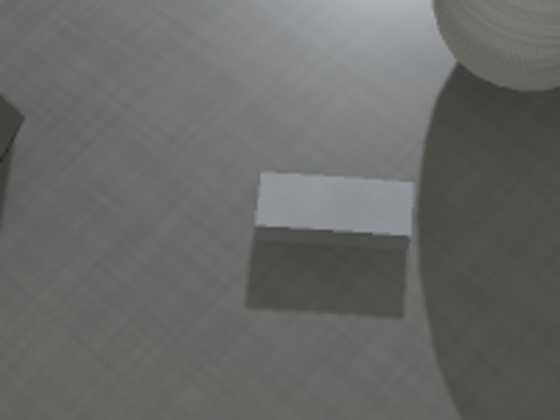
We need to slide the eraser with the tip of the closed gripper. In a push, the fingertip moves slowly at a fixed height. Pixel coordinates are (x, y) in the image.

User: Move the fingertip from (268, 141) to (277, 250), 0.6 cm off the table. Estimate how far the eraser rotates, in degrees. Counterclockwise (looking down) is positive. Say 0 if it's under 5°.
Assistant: 60
